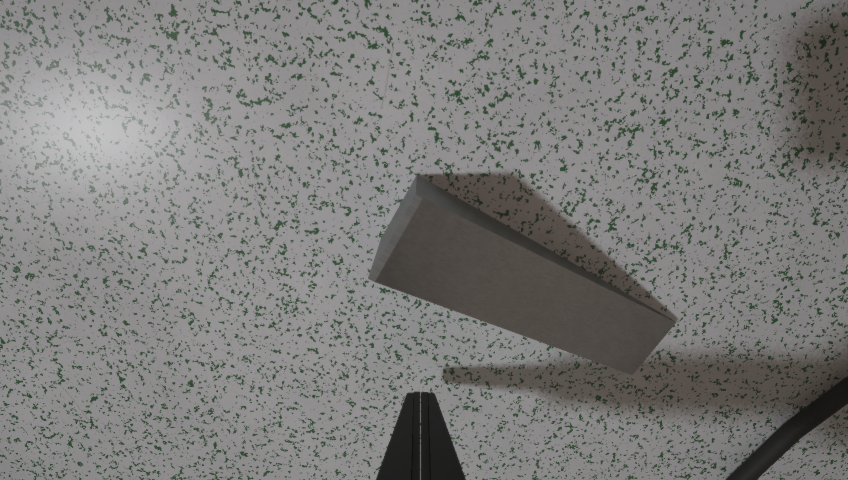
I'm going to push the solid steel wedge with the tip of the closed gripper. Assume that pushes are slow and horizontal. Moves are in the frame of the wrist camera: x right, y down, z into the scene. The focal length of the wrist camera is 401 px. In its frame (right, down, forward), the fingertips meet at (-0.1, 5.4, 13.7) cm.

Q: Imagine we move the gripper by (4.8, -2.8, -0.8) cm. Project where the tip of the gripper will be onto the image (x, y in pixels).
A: (568, 322)

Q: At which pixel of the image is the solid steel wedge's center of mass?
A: (501, 273)

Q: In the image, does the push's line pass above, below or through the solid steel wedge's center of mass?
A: Below it

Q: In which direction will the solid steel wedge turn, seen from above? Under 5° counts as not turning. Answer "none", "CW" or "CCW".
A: CCW

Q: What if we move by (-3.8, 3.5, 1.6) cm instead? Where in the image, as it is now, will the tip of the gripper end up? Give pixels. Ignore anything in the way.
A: (320, 475)
